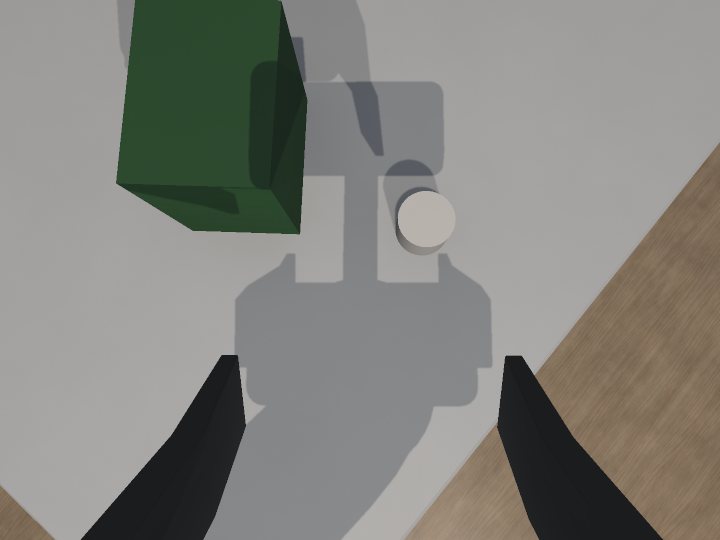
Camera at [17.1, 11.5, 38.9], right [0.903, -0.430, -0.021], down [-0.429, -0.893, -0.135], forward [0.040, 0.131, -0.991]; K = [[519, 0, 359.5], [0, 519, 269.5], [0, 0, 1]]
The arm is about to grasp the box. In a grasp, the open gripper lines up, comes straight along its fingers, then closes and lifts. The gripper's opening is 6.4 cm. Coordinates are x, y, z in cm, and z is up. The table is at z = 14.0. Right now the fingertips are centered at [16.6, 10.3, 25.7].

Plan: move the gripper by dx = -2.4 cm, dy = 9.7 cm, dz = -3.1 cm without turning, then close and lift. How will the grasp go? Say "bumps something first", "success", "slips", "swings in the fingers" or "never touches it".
never touches it

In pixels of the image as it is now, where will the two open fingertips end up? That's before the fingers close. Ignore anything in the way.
[83, 144] and [275, 143]

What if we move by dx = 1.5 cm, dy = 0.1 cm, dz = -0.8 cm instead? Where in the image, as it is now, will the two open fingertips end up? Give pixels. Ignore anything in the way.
[300, 361] and [542, 361]

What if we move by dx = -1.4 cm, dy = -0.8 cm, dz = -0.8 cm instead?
[213, 439] and [459, 441]
